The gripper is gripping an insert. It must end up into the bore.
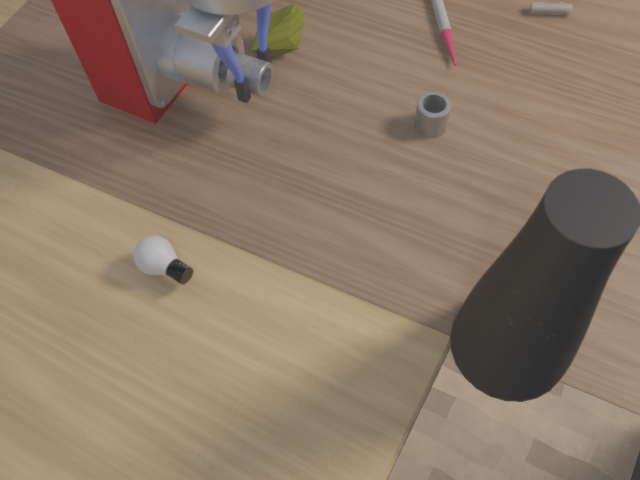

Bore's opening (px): (229, 64)
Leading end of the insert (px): (235, 70)
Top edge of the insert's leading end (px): (240, 53)
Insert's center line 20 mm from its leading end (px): (262, 79)
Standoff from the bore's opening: 0.0045 m
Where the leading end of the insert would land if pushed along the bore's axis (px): (229, 68)
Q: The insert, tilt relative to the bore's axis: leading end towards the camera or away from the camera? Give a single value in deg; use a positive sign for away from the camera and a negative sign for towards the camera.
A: 0
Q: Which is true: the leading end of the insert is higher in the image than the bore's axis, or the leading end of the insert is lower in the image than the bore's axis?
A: Lower
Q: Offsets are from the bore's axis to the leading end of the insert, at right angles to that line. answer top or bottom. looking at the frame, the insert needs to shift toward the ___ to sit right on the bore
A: top
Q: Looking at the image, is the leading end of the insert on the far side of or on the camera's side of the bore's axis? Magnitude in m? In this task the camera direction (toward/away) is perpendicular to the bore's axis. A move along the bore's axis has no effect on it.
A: Far side, 0.0024 m
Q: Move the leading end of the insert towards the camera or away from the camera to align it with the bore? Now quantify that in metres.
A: Towards, 0.0024 m
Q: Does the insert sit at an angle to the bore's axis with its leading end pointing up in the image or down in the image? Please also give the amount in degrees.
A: Down, 2 degrees
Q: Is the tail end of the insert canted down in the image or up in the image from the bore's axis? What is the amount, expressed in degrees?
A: Up, 2 degrees
